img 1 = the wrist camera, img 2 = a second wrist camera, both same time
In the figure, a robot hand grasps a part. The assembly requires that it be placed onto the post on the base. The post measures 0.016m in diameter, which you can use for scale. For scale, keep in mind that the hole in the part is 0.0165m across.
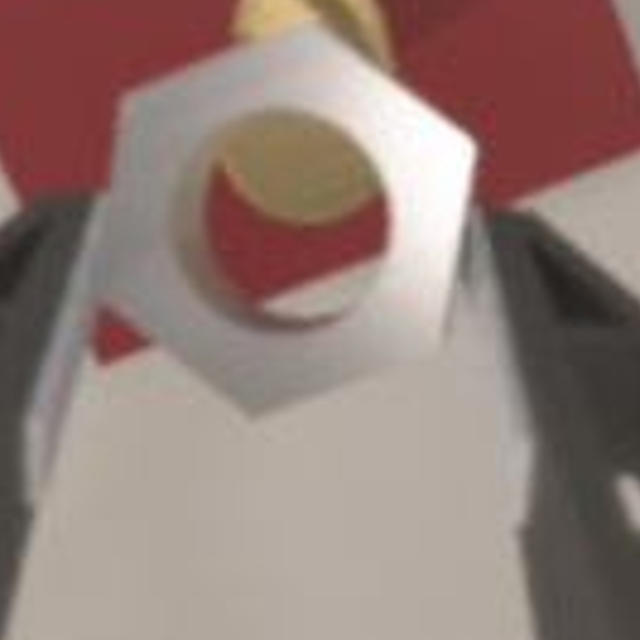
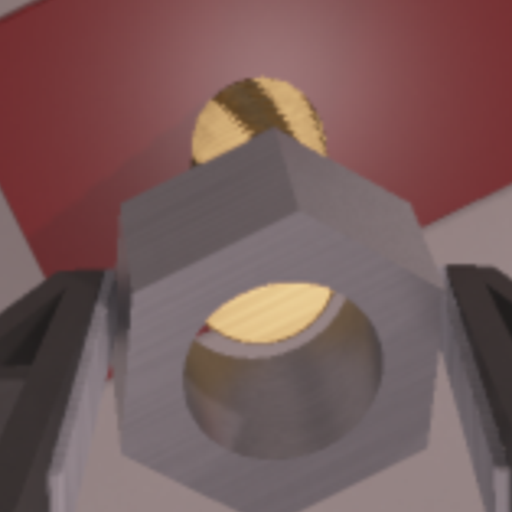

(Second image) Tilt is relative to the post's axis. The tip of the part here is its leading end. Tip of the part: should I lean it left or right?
Right.
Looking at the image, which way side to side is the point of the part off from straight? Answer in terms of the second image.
Left
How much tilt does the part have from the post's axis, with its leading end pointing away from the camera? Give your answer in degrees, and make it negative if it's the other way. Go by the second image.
-13.9
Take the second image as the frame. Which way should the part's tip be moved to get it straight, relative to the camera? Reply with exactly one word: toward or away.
away
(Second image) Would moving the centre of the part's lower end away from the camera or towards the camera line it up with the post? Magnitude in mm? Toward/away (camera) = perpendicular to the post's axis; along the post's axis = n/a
away, 3 mm
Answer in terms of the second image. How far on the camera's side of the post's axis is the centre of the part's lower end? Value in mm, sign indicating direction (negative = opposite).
3
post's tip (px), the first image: [309, 135]
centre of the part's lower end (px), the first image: [305, 213]
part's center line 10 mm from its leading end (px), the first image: [287, 219]
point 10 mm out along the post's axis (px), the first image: [309, 168]
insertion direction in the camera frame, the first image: [0.02, -0.35, 0.94]
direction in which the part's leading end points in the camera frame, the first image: [0.15, -0.11, 0.98]
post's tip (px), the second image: [258, 266]
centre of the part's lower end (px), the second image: [259, 276]
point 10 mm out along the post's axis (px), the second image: [258, 305]
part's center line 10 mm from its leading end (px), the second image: [276, 345]
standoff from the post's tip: 12 mm
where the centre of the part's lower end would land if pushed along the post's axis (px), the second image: [259, 232]
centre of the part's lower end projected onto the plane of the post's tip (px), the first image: [305, 172]
